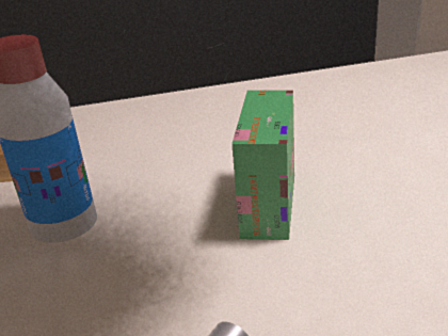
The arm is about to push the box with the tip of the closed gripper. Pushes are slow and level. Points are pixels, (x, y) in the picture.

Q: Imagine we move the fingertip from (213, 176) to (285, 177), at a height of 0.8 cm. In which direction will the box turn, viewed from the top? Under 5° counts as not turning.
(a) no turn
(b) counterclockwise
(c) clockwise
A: c
